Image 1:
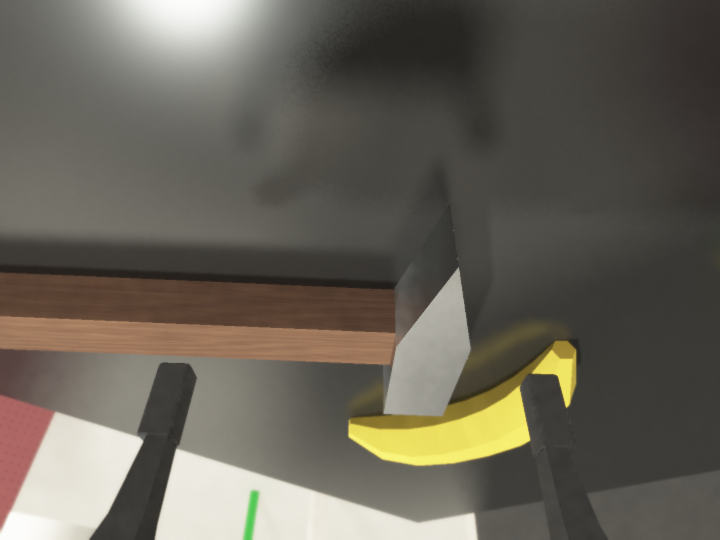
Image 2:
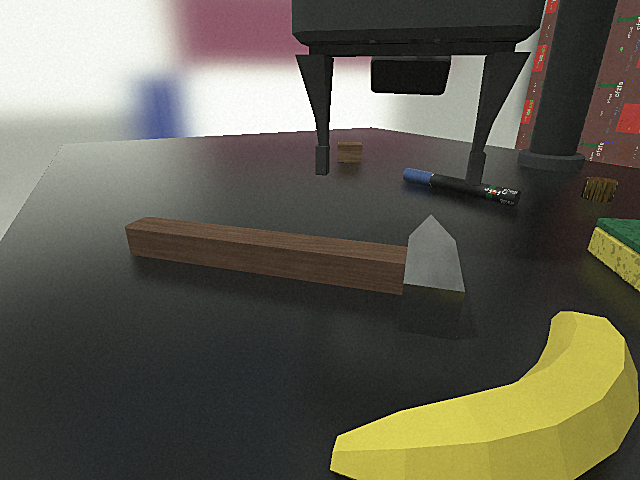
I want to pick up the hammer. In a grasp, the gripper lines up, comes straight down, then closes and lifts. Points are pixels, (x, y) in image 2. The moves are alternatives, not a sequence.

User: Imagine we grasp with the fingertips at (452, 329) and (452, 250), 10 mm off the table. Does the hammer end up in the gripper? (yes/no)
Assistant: no

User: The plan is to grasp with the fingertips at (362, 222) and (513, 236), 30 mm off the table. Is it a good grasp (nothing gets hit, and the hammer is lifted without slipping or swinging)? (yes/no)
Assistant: no

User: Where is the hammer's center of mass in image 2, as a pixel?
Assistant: (408, 268)
